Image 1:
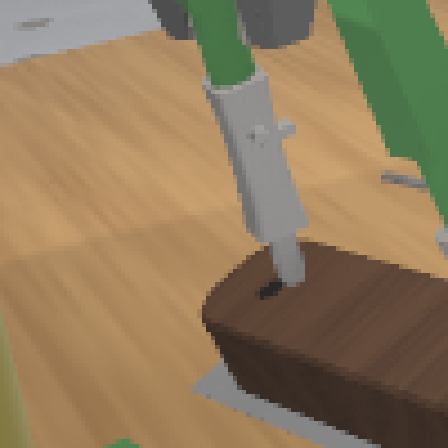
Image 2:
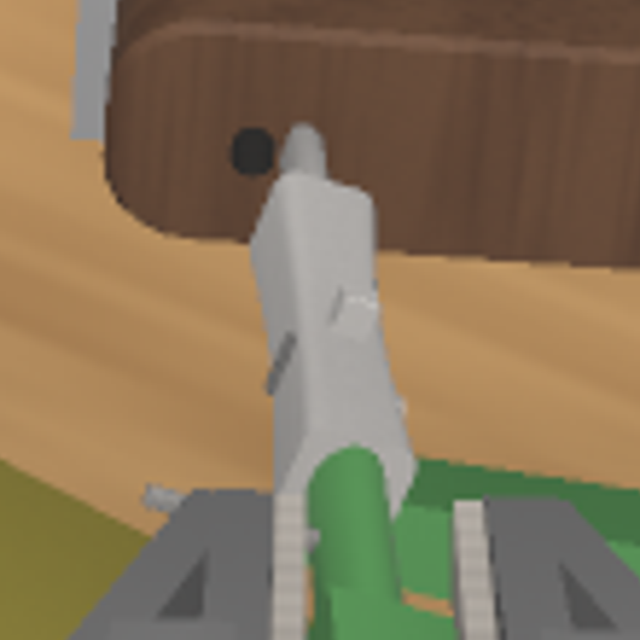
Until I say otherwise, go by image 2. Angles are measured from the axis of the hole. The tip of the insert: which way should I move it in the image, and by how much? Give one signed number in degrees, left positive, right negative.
-5.3°
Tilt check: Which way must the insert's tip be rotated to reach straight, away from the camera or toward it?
The tip must be rotated 7.2° toward the camera.
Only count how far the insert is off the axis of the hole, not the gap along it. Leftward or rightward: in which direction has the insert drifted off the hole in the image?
Rightward
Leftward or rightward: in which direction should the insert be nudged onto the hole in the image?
Leftward
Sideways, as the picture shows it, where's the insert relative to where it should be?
Too far right
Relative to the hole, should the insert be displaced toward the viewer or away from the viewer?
Away from the viewer
